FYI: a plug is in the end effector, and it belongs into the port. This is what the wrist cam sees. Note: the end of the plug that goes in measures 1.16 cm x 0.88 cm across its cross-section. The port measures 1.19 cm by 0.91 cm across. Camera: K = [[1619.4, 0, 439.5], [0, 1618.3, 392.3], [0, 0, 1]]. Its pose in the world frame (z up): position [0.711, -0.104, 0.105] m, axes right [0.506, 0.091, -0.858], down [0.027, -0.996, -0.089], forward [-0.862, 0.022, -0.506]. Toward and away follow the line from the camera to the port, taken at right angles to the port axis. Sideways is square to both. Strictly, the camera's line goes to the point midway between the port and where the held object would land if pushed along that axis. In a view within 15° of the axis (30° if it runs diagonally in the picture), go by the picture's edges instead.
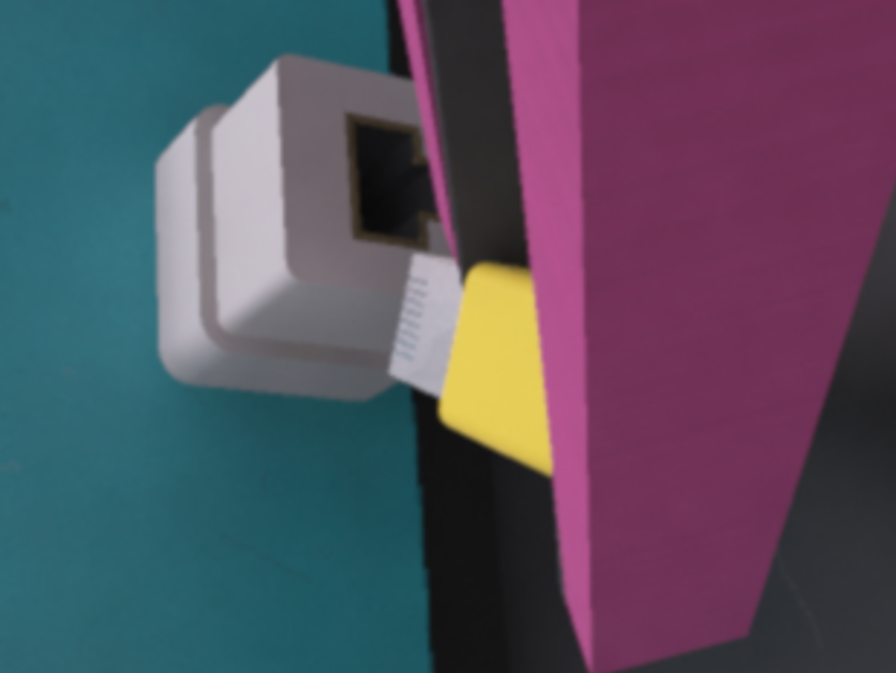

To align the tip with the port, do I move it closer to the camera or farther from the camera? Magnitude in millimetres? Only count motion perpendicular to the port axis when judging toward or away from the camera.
9 mm farther
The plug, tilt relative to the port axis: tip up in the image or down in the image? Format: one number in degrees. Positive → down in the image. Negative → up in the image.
-24
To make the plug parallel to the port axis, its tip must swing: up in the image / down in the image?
down
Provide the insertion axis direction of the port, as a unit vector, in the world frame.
[-0.95, -0.31, 0.00]
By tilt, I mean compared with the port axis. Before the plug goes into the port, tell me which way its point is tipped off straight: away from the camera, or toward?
Away
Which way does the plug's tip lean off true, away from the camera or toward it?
Away
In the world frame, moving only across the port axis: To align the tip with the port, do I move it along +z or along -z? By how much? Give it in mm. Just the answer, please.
1 mm +z
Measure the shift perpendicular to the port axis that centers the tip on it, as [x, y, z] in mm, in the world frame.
[-4.9, 15.1, 0.9]
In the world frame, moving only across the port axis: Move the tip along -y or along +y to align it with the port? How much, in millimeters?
15 mm +y
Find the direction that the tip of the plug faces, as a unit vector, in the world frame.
[-0.98, 0.20, 0.03]
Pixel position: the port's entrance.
(387, 181)
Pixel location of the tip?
(429, 317)
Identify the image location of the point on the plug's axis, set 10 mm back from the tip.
(485, 338)
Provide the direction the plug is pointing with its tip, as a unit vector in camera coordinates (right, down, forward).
[-0.51, -0.23, 0.83]
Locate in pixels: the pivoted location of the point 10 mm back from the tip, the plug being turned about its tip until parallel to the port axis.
(485, 281)
